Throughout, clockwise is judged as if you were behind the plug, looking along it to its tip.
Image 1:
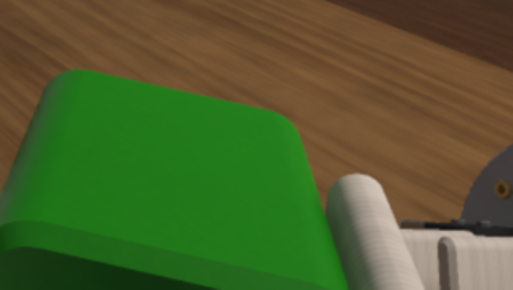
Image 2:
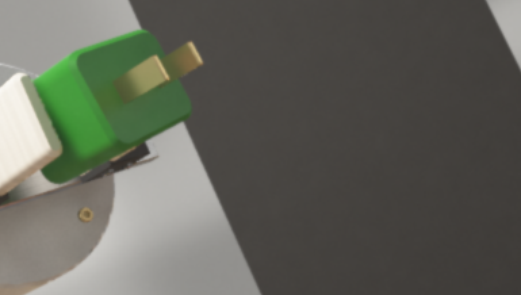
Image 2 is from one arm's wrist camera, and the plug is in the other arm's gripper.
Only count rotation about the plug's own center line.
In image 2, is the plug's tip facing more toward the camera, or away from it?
toward
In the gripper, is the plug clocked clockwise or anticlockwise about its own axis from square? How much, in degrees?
clockwise, 9°
